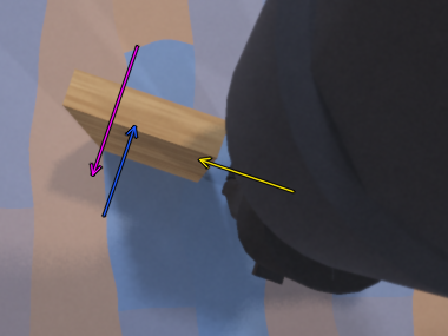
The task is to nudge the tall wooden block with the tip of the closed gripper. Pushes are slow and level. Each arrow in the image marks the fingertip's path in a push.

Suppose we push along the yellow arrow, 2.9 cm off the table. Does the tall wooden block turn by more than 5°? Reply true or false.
false
